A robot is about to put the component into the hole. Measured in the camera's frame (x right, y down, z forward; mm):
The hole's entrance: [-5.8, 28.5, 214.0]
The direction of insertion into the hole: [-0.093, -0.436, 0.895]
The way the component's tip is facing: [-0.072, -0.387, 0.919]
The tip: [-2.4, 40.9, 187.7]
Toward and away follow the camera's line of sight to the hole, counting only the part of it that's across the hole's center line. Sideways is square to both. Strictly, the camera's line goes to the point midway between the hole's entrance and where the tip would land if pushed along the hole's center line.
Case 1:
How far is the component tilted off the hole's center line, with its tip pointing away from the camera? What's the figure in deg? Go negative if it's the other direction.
+3.2
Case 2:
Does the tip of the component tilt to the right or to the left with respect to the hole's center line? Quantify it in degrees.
0.9° right
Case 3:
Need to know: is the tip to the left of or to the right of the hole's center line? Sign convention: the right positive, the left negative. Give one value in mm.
+0.7
